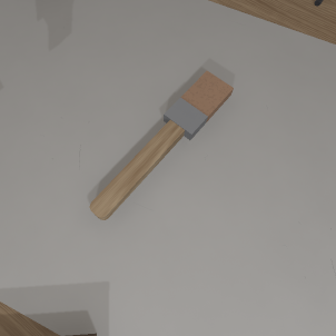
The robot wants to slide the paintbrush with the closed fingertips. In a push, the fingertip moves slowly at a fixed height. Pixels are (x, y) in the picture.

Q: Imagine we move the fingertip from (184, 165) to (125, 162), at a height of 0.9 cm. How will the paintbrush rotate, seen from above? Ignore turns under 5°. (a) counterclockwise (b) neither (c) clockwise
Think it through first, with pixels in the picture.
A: In the picture, it goes mostly left.
The center of mass is at (172, 132).
The push's line passes below the center of mass.
Pushing left, below the center of mass, turns it clockwise.
Answer: c
